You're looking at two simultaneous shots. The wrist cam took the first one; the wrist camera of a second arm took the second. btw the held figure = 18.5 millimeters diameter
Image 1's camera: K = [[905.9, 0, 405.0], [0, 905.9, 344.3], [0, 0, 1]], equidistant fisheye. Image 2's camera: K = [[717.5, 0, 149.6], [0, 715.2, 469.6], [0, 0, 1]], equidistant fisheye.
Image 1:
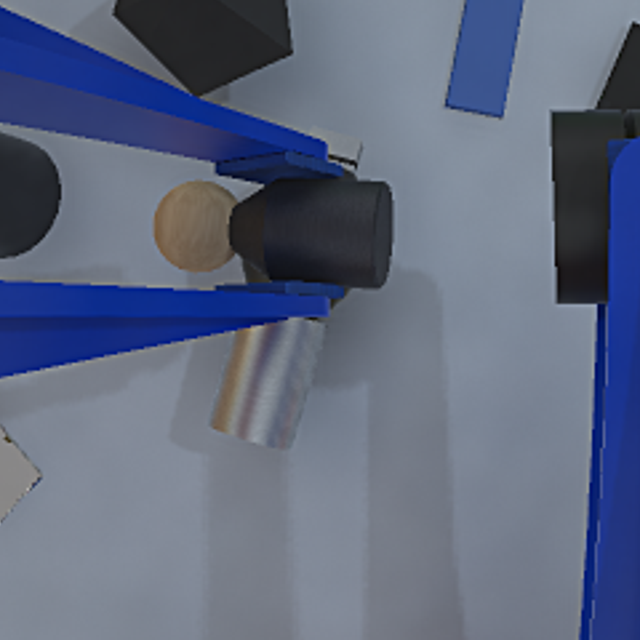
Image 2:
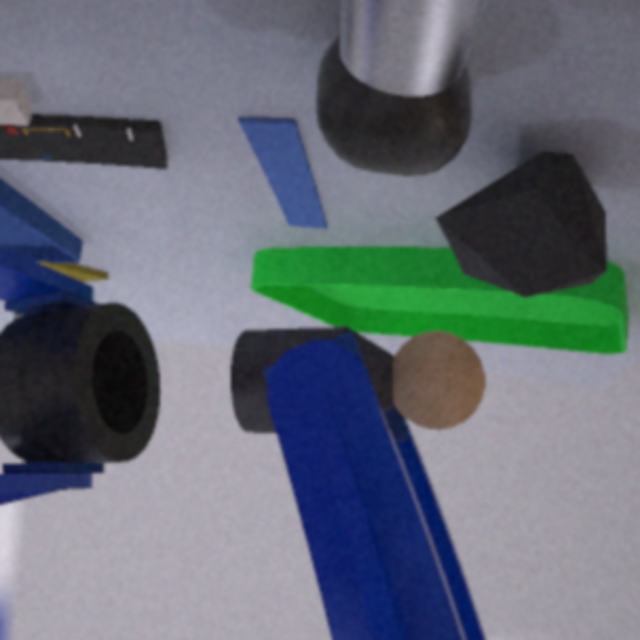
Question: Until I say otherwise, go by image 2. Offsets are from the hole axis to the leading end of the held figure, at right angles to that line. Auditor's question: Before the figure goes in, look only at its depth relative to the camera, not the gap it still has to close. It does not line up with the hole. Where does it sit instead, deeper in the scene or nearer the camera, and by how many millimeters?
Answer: Nearer the camera, 4 mm
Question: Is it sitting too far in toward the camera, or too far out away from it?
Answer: Too far in toward the camera
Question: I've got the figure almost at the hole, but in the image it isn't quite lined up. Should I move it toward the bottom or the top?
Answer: top
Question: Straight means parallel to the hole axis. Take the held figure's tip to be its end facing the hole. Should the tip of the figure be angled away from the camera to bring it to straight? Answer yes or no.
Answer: yes
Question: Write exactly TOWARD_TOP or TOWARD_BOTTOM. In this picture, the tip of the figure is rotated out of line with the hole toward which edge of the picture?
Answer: TOWARD_TOP
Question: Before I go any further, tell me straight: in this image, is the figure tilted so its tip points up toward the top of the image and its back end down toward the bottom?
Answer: Yes
